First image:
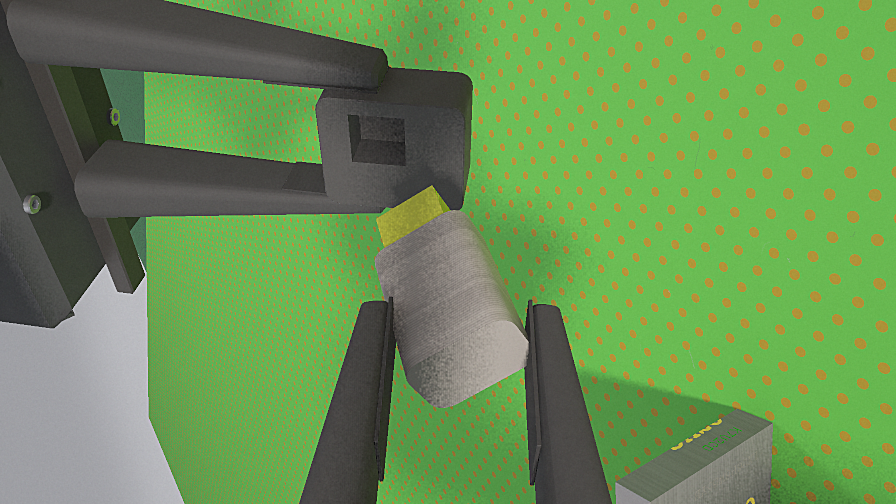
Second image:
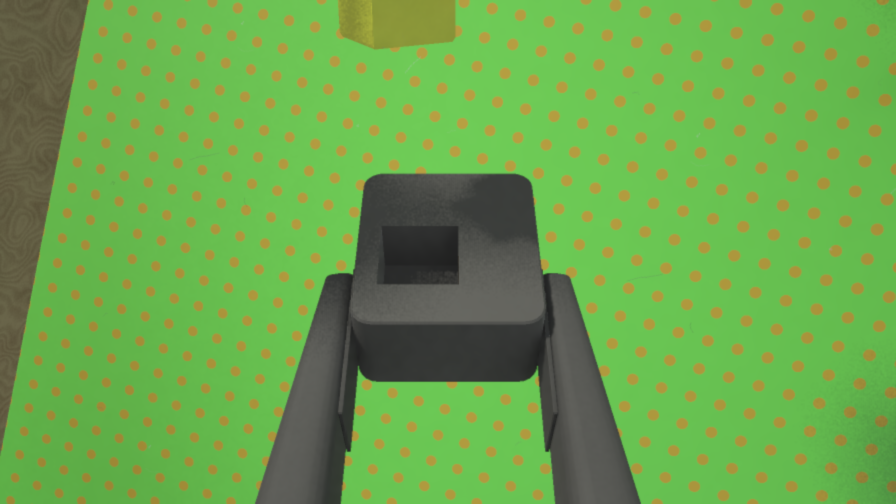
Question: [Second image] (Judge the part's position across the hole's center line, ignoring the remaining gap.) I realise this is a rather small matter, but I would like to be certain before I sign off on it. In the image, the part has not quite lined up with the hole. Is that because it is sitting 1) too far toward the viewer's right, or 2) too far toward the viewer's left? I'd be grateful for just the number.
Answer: 2

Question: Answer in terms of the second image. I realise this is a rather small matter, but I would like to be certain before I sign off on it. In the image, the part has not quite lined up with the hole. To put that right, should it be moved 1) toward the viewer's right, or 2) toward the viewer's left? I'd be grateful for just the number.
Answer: 1

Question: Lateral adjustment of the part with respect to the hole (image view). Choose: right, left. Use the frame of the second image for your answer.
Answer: Right

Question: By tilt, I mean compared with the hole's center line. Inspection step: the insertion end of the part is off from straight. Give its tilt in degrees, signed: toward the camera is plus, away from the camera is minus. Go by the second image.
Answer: 22°

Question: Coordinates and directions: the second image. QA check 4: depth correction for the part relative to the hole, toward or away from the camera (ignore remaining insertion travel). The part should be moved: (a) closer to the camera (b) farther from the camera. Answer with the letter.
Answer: a

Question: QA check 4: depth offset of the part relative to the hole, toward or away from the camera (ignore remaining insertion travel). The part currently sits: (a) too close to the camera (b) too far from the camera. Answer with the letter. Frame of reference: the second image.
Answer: b

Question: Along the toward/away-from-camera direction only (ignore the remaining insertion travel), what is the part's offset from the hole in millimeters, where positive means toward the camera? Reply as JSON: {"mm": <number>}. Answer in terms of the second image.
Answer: {"mm": -14.9}
